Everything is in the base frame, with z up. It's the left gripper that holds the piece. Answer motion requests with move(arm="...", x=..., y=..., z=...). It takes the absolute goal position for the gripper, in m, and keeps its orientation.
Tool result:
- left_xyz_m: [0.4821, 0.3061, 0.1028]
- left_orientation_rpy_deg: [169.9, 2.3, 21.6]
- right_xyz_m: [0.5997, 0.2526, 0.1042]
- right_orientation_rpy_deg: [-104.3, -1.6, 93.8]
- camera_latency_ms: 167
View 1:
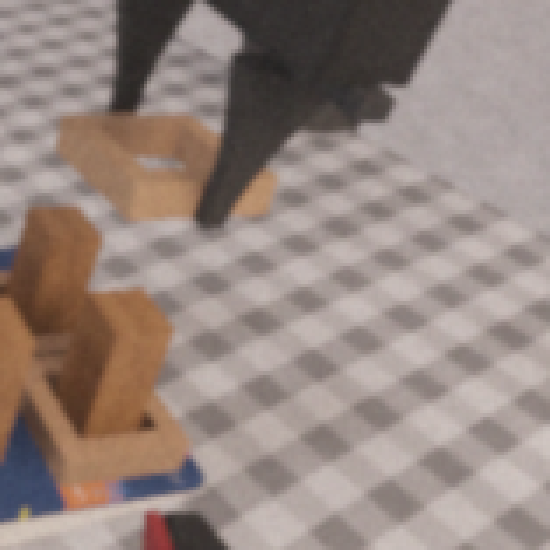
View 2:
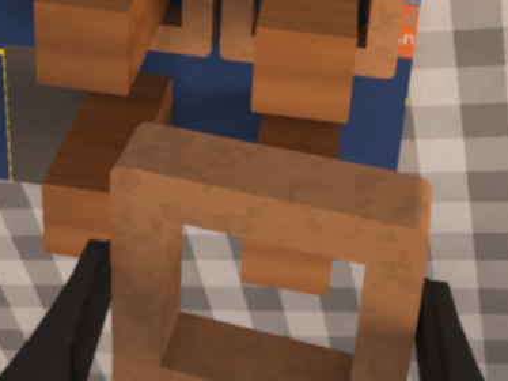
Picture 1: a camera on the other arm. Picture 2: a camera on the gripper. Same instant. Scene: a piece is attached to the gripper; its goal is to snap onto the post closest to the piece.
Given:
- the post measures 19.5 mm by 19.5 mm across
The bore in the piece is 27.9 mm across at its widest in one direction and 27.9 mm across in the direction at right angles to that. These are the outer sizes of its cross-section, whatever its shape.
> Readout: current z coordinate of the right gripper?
0.1042

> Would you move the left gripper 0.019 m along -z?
move(arm="left", x=0.4821, y=0.3061, z=0.0838)
